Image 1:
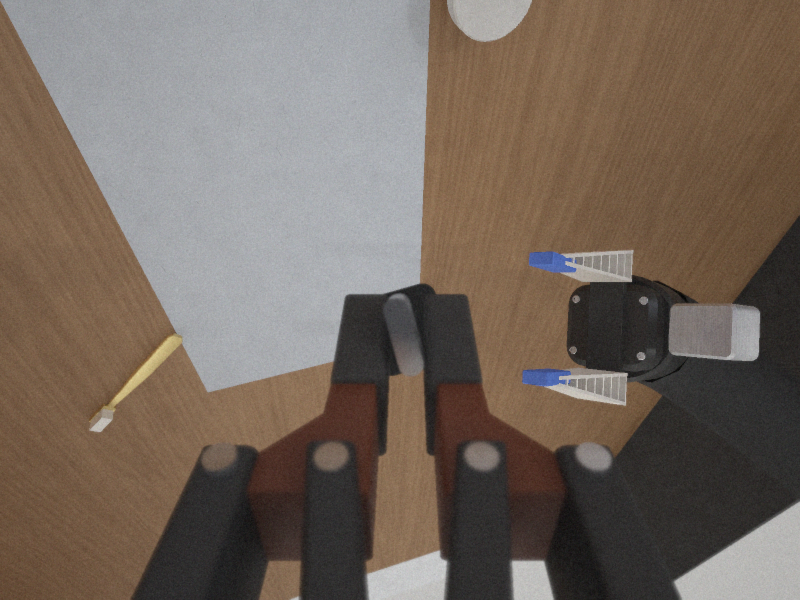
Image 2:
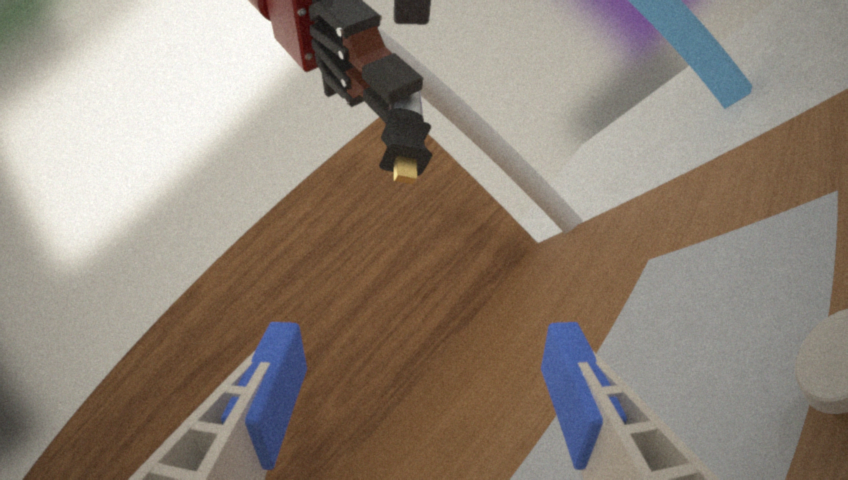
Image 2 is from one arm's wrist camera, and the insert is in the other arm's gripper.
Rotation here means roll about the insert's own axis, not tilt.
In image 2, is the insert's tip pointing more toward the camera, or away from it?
toward

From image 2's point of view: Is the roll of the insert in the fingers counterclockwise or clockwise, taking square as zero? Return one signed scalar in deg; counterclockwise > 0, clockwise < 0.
-16

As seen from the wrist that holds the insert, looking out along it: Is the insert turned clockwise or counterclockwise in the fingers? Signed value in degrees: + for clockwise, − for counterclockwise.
-16
